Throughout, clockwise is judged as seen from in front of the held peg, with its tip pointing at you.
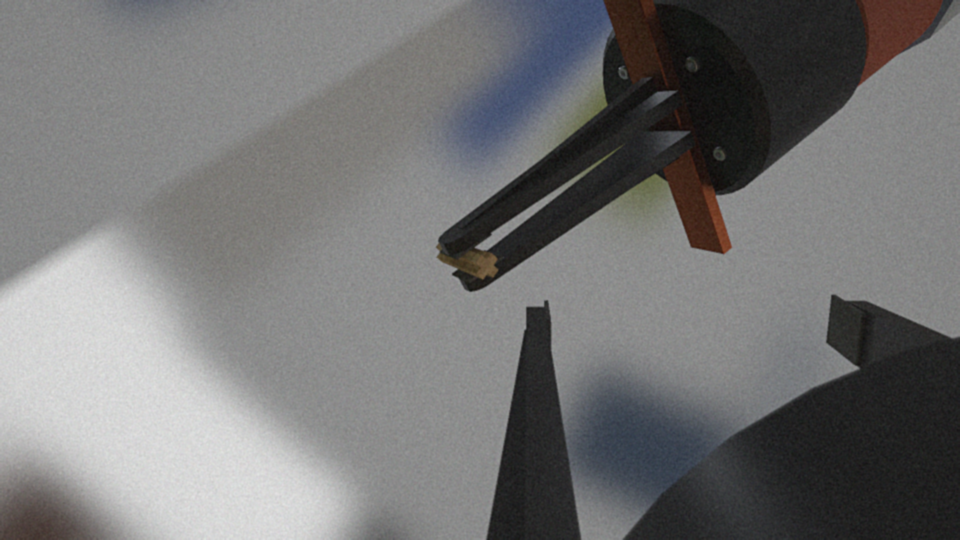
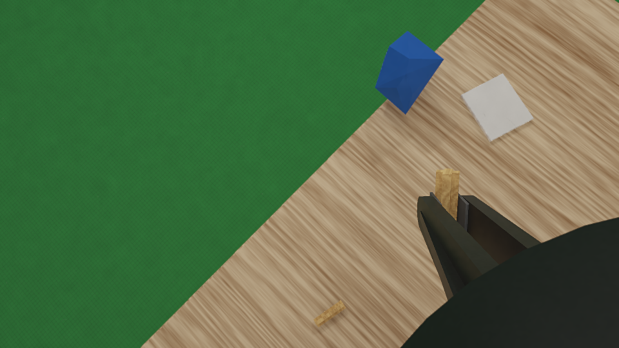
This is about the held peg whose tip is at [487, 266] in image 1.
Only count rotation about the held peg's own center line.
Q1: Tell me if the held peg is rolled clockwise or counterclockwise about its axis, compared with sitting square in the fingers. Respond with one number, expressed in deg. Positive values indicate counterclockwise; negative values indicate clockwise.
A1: 20

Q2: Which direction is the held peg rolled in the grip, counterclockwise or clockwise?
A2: counterclockwise
